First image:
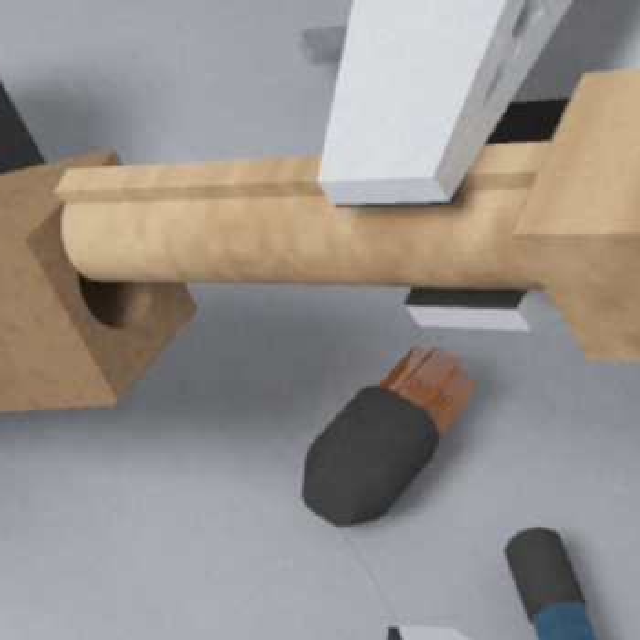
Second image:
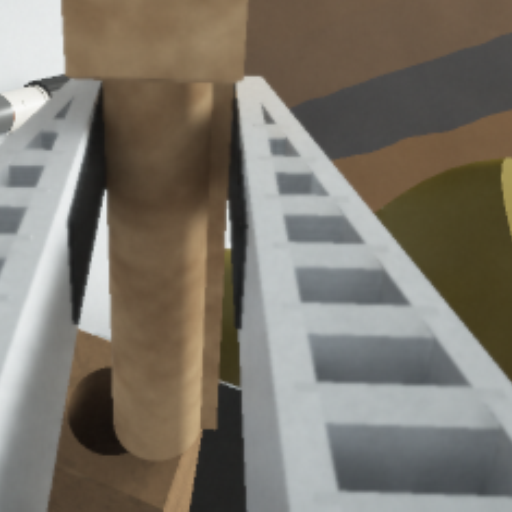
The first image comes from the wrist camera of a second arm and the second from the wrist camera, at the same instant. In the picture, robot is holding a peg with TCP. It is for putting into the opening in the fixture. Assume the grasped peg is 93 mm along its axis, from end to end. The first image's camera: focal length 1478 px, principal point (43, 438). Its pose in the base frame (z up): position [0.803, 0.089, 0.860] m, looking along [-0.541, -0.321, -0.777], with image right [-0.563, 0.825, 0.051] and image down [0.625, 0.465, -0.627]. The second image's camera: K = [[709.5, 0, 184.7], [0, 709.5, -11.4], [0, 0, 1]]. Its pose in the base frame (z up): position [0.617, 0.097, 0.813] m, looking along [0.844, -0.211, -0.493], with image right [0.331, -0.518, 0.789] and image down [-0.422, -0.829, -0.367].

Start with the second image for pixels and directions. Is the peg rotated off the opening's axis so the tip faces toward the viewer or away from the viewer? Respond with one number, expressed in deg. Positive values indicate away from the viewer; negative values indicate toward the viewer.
-5.6
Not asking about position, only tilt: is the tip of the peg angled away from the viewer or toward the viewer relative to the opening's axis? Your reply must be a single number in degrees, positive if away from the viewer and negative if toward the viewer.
-5.6
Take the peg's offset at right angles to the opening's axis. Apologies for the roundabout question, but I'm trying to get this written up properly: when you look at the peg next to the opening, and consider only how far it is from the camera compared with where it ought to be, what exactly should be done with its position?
Move it farther from the camera
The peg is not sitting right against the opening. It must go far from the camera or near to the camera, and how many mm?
Far from the camera, by 2 mm.
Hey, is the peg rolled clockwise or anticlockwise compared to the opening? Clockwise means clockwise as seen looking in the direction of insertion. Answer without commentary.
anticlockwise
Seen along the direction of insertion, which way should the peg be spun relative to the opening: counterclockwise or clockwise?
It should be spun clockwise.
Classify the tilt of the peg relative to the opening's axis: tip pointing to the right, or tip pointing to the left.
right
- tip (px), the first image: (99, 226)
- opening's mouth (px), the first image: (116, 275)
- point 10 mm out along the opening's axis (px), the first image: (173, 266)
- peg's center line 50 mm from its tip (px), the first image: (443, 221)
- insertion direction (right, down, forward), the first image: [-0.68, 0.03, 0.74]
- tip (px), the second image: (157, 418)
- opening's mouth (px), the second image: (112, 408)
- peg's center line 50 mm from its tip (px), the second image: (158, 147)
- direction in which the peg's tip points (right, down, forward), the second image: [-0.02, 0.92, 0.38]
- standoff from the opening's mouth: 2 mm
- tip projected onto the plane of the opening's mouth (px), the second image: (156, 425)
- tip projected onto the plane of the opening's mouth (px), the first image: (88, 228)
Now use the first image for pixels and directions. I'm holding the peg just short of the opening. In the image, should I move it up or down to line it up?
down
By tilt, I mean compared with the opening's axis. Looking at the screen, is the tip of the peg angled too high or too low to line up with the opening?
Too high
